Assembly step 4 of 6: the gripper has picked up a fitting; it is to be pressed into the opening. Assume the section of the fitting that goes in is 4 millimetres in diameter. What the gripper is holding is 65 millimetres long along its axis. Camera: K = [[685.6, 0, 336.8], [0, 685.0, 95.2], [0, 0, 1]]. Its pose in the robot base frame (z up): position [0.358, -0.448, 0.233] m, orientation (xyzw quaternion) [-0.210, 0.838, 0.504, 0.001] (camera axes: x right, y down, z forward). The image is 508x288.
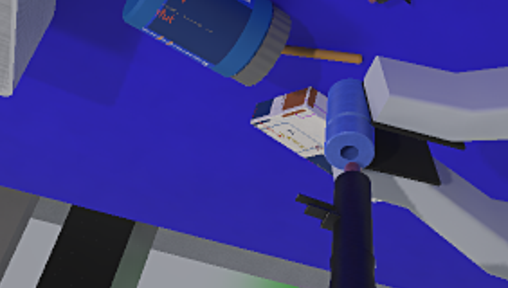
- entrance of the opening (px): (349, 152)

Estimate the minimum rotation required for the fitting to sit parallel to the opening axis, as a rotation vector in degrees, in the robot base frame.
[0, 0, 0]
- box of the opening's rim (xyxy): [340, 145, 358, 159]
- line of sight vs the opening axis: 38.8°

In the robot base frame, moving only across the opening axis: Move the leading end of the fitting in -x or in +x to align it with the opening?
+x
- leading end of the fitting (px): (352, 167)

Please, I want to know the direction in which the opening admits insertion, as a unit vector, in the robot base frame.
[0.00, 0.46, -0.89]
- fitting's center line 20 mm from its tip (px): (352, 226)
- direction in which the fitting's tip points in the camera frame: [0.02, -0.56, 0.83]
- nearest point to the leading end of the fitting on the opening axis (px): (349, 158)
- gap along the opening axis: 2 mm

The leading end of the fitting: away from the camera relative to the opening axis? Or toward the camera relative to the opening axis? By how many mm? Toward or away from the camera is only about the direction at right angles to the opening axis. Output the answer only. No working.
3 mm away

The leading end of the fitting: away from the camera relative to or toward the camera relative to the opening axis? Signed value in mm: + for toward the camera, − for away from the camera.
-3
